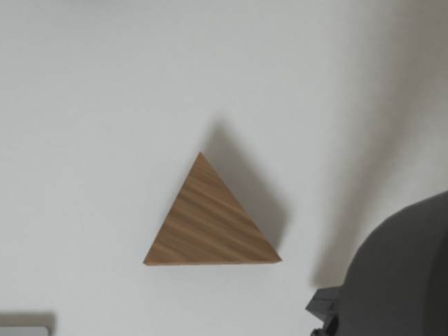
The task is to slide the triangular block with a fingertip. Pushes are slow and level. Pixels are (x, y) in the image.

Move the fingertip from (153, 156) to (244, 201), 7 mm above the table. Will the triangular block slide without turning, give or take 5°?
No.

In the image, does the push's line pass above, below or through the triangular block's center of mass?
Above it
